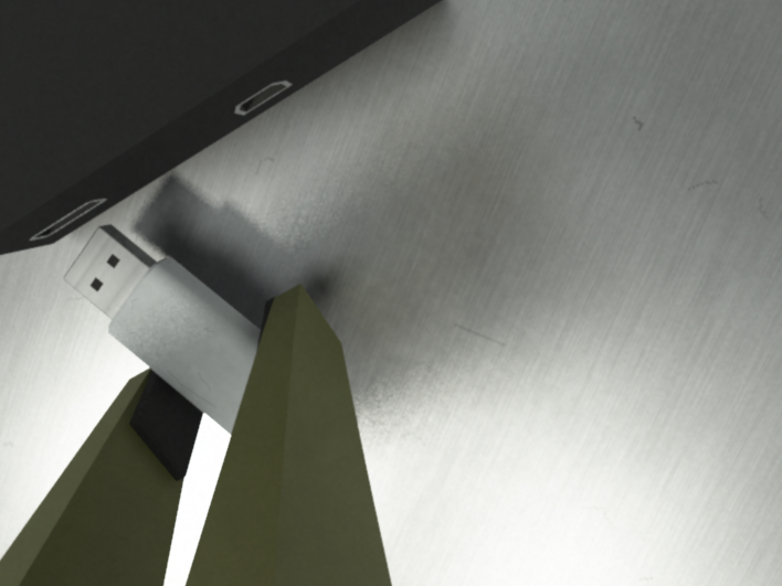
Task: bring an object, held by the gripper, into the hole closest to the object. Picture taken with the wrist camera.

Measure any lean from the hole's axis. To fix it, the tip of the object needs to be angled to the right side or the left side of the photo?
It needs to be angled to the right side.
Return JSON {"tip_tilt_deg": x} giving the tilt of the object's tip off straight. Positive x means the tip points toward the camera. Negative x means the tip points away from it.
{"tip_tilt_deg": -11}
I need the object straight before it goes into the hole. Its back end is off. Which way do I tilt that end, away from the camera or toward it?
Away from the camera.
